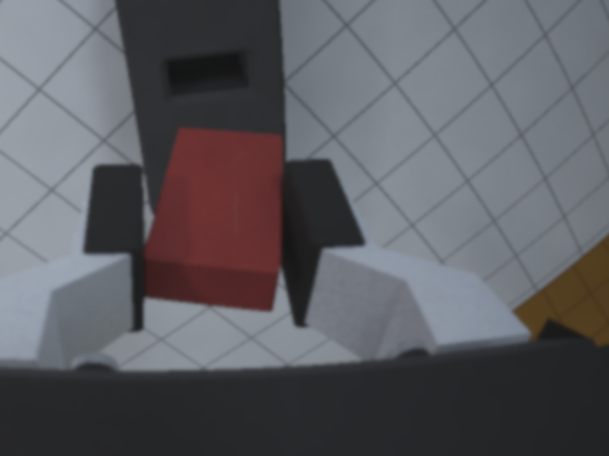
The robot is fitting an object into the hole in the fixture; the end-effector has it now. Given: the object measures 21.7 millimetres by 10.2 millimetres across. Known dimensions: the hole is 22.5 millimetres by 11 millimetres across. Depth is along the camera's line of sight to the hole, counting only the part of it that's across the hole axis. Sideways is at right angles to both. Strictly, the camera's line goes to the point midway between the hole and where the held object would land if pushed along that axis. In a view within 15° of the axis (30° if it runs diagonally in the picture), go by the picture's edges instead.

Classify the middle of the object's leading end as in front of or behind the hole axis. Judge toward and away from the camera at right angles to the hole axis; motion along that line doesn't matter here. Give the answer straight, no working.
in front

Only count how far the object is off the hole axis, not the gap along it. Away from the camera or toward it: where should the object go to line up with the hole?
Away from it

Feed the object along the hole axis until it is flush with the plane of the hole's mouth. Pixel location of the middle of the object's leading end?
[209, 68]

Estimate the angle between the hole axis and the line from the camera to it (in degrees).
25

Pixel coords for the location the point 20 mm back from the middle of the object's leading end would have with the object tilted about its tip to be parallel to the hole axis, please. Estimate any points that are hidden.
[242, 206]

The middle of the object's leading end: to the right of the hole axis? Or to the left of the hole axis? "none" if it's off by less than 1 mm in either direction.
none

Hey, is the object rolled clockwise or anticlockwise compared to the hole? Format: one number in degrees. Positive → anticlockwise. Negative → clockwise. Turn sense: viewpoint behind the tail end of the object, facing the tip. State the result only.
-6

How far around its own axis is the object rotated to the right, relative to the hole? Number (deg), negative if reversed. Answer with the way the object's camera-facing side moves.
6

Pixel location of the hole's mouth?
[208, 77]

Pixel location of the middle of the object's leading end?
[229, 150]

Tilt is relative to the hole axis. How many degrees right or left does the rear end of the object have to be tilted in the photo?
11° right.

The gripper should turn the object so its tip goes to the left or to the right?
So the tip goes to the left.
